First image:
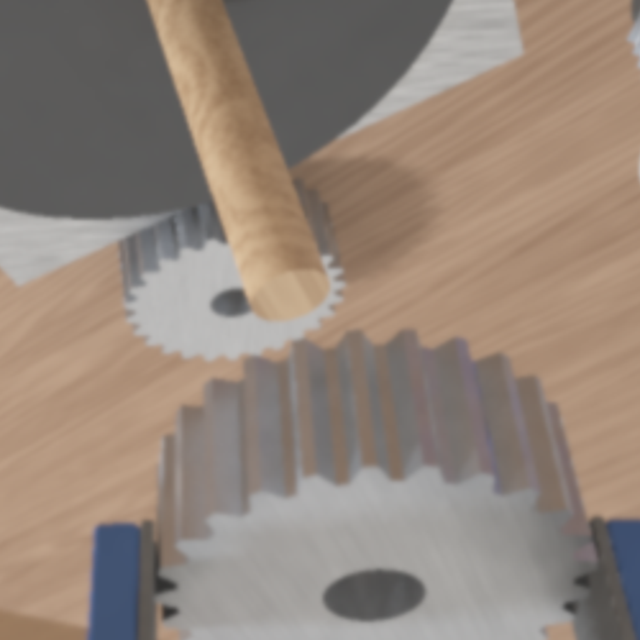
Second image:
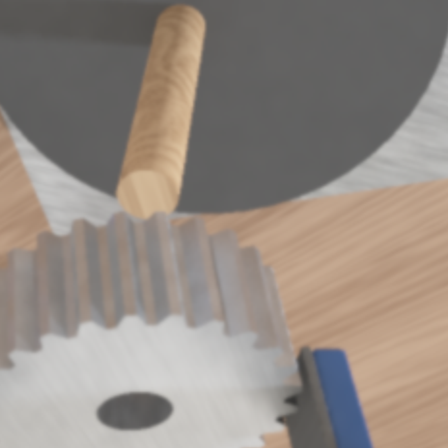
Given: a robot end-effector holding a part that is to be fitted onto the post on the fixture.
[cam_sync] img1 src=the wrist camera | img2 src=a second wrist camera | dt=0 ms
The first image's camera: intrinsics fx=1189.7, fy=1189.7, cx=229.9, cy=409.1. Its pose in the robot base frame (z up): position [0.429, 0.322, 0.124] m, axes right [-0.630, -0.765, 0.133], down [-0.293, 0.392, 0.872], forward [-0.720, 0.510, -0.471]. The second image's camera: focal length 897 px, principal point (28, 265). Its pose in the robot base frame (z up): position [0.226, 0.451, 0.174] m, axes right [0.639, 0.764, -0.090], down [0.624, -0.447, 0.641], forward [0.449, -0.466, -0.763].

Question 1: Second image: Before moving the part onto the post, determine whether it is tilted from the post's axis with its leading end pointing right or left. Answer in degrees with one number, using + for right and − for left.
-14
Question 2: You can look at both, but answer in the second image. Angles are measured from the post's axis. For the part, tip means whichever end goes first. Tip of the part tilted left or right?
Left
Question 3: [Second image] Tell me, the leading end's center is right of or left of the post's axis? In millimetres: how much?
0 mm
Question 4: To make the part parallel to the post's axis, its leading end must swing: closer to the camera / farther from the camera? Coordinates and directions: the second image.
Farther
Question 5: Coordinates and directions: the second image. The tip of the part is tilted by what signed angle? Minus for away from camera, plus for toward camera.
+7°
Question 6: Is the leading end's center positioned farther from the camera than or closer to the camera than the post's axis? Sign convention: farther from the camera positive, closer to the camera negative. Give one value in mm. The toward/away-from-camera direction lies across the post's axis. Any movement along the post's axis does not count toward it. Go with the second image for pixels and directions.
+3
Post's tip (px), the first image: (291, 296)
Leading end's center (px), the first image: (359, 466)
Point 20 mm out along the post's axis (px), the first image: (333, 414)
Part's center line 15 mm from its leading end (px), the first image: (371, 568)
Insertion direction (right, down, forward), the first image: [-0.26, -0.83, 0.50]
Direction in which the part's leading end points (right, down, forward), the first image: [-0.02, -0.77, 0.63]
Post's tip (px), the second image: (147, 195)
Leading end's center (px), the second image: (123, 313)
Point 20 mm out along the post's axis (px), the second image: (133, 265)
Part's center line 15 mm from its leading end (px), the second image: (132, 390)
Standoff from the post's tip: 29 mm
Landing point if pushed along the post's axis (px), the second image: (145, 205)
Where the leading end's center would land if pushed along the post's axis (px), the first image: (293, 285)
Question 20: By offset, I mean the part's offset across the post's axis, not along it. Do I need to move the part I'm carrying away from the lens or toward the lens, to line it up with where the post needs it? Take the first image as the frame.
I need to move it away from the lens.
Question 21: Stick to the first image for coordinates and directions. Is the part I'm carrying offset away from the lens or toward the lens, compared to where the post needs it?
It's offset toward the lens.
